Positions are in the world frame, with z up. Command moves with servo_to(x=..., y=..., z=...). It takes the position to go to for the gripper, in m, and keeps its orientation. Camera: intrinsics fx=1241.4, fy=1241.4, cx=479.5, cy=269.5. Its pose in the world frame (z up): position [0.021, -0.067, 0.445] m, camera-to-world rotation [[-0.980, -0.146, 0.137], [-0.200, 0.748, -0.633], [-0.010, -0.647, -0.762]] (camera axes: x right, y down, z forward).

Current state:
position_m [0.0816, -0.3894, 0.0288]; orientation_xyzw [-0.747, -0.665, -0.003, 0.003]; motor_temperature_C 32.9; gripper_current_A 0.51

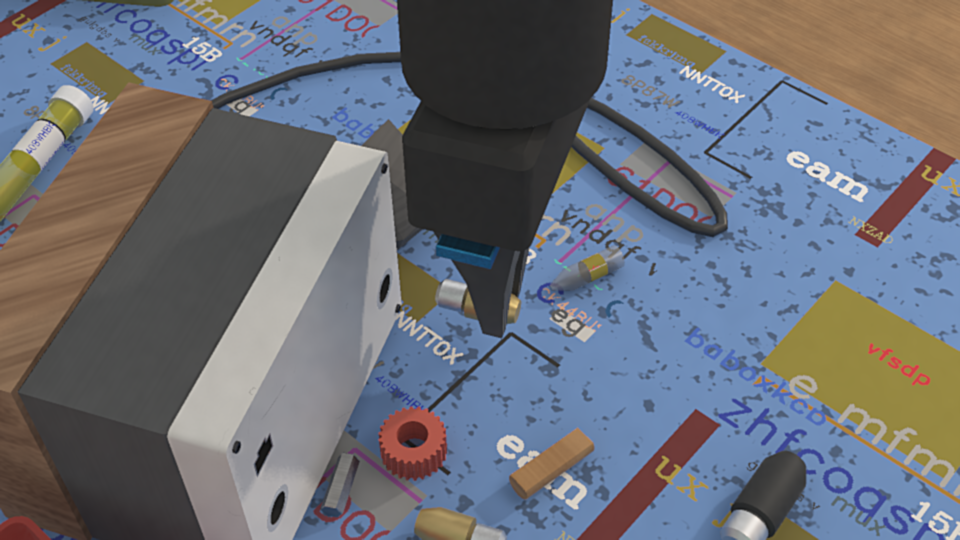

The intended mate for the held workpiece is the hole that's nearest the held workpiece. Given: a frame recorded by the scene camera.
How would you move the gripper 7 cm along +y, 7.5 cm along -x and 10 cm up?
servo_to(x=0.0066, y=-0.3194, z=0.1288)
